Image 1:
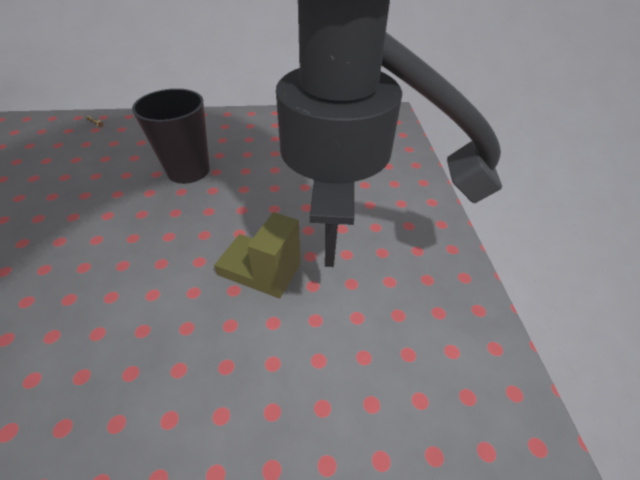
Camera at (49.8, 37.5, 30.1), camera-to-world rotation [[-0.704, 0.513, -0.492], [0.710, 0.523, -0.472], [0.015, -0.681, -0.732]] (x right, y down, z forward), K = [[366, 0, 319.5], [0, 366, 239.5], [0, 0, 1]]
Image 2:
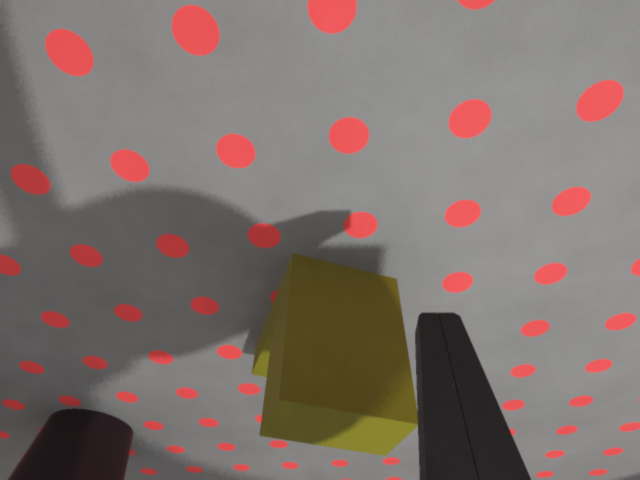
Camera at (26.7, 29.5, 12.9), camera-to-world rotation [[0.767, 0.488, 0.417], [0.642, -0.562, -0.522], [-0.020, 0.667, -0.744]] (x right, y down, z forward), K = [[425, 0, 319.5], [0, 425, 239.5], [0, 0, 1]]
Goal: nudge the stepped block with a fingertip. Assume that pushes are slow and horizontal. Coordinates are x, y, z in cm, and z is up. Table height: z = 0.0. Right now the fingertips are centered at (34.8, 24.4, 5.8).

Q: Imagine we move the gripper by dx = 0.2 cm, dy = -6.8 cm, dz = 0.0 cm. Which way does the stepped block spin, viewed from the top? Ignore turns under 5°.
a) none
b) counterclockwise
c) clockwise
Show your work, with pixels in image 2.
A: The push goes from (435, 320) to (289, 412).
In image 2, it goes mostly left.
The center of mass is at (327, 346). Projected to the push's height, it's at (327, 423).
The push's line passes above the center of mass.
Pushing left, above the center of mass, turns it counterclockwise.
Answer: b

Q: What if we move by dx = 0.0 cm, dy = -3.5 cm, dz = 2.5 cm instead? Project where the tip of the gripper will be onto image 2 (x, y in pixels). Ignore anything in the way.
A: (348, 455)

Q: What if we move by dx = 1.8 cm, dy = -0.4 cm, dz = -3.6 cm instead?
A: (440, 264)

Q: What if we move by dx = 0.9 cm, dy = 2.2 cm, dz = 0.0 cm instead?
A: (528, 295)

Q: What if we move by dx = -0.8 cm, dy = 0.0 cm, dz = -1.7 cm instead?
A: (406, 263)
